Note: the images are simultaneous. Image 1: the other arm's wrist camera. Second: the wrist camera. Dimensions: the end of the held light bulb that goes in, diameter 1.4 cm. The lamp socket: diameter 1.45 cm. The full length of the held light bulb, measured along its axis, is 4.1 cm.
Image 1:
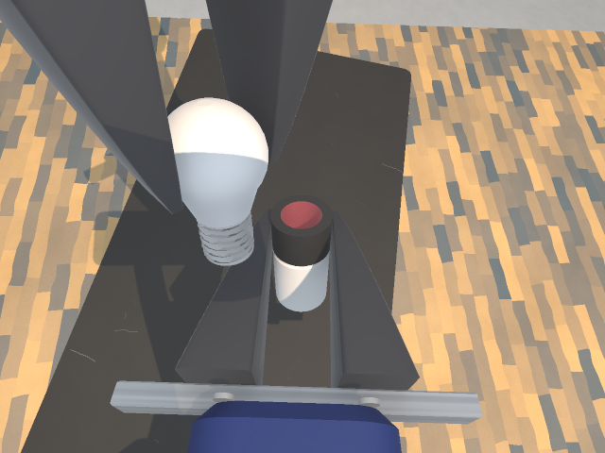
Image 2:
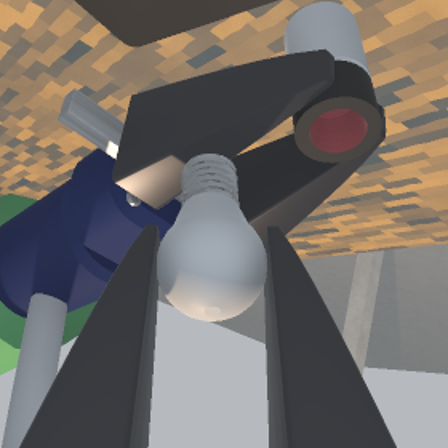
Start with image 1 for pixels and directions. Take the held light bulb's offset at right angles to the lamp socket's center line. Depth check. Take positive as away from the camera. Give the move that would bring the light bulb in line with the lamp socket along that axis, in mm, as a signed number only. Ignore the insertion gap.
+23

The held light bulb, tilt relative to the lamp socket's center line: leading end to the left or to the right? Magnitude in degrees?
0.8° left

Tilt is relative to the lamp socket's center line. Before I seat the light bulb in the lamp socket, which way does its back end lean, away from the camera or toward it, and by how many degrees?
Away from the camera, by 2.0 degrees.

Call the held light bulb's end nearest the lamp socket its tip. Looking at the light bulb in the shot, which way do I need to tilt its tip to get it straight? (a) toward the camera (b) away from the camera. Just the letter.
b

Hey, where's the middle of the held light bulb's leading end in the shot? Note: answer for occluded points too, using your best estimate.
(229, 248)

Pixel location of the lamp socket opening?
(301, 214)

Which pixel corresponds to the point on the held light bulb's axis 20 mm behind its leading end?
(219, 189)

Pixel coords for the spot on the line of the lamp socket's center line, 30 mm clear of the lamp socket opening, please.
(301, 137)

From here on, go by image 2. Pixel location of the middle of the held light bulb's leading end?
(209, 172)

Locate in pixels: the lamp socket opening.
(337, 131)

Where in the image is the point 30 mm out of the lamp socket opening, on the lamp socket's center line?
(354, 220)

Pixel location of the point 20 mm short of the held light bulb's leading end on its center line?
(210, 233)

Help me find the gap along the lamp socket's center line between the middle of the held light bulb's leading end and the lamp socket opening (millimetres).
11

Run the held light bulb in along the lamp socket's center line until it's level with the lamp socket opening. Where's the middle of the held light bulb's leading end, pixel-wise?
(210, 144)

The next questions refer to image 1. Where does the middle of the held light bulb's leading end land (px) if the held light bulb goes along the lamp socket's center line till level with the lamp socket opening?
(234, 273)

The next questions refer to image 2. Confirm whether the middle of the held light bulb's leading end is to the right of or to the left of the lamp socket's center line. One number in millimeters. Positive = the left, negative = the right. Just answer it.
33

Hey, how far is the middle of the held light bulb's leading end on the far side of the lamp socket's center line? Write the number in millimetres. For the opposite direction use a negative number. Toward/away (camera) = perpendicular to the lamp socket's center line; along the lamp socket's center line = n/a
0
